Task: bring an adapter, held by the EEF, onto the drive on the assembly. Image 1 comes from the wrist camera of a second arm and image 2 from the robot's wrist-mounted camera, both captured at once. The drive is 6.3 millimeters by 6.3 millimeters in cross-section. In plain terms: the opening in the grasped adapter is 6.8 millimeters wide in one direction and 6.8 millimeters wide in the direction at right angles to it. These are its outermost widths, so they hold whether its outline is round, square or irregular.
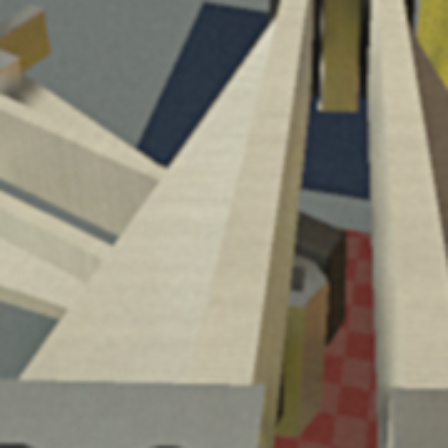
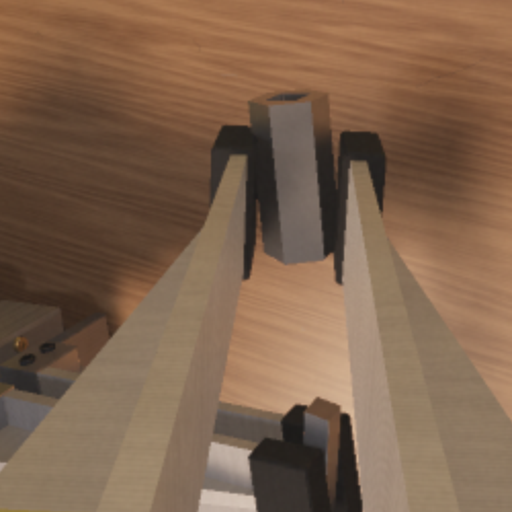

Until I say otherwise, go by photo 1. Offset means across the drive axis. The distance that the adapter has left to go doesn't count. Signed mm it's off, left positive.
8.6 mm
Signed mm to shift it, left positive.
-8.6 mm
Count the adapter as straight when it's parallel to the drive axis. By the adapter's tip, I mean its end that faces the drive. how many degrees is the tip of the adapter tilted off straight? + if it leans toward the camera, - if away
-8°
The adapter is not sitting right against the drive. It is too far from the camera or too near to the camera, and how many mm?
Too near to the camera, by 2.2 mm.
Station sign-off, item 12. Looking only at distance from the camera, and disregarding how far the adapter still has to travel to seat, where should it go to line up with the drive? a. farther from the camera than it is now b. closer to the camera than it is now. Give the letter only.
a
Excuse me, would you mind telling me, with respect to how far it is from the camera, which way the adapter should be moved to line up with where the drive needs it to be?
Farther from the camera
